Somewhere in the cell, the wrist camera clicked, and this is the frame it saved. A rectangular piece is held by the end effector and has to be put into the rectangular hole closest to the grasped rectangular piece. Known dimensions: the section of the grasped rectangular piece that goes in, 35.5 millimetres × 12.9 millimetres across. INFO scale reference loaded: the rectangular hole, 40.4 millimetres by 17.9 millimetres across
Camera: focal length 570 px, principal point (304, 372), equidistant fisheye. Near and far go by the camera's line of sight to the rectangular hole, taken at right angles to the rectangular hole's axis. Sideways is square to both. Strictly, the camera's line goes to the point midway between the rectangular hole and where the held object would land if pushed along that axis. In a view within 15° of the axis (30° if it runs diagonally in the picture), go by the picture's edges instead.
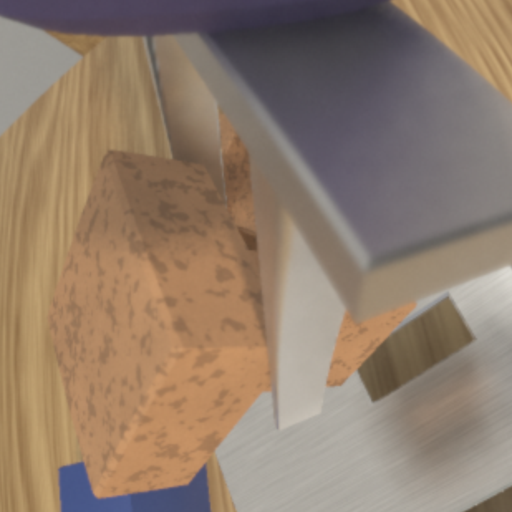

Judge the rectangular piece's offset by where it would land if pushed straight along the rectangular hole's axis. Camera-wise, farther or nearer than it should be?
Nearer
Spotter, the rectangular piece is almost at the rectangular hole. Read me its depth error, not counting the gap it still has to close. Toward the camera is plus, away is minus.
+2.0 mm
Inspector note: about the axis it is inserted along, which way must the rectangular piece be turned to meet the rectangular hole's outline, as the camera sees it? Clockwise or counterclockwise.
clockwise
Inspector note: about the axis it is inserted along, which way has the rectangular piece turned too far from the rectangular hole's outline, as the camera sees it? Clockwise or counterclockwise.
counterclockwise
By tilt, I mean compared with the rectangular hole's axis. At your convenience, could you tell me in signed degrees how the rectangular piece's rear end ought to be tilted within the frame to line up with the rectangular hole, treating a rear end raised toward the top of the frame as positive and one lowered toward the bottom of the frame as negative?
+19°
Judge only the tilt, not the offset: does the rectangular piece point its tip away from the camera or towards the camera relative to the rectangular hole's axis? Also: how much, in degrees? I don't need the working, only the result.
towards, 10 degrees
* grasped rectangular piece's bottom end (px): (365, 329)
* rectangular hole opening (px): (409, 349)
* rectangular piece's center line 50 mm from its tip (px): (209, 327)
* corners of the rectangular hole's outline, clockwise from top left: (349, 358), (447, 294), (473, 338), (371, 402)
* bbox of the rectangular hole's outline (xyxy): [349, 294, 473, 402]
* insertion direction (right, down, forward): [0.51, 0.17, 0.84]
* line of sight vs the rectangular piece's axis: 43 degrees
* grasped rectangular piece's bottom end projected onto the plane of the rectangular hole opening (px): (411, 356)
